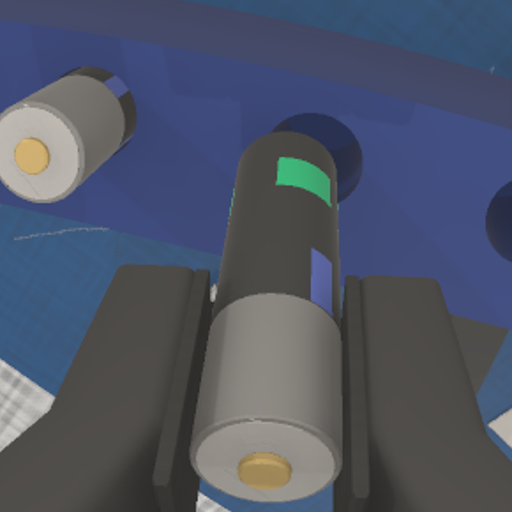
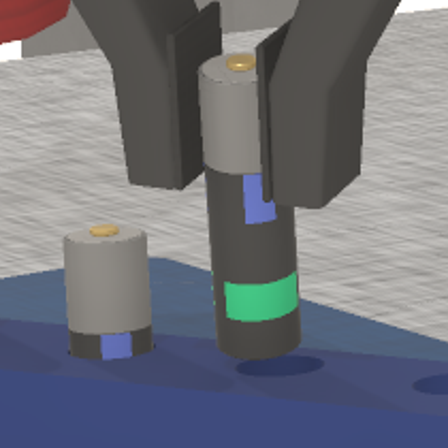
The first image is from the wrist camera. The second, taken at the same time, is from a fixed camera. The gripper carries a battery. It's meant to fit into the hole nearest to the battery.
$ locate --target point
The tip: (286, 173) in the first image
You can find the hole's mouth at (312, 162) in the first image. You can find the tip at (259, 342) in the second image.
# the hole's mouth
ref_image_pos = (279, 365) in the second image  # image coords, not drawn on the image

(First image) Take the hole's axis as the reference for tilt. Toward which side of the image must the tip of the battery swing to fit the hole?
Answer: Right
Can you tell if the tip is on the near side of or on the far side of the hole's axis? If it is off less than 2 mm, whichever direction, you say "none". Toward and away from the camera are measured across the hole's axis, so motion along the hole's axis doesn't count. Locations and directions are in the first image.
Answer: none
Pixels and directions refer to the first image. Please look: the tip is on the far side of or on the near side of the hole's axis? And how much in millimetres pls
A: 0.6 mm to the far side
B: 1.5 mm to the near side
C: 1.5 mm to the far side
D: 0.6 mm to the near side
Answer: C
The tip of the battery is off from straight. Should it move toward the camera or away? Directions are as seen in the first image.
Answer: away
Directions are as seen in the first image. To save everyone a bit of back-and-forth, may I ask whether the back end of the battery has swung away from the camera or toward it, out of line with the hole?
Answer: Away
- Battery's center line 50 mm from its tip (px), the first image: (265, 465)
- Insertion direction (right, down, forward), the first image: [0.19, -0.49, 0.85]
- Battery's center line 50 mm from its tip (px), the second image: (241, 66)
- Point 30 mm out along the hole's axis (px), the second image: (270, 190)
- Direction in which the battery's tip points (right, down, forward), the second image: [0.02, 0.91, 0.40]
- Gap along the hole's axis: 4.0 mm
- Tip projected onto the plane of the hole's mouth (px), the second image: (260, 365)
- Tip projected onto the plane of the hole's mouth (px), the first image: (290, 164)
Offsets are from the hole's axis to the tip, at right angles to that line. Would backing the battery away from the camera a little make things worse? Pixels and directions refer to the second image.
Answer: Yes
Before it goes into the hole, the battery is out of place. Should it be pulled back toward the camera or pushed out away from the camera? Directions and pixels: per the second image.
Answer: Pulled back
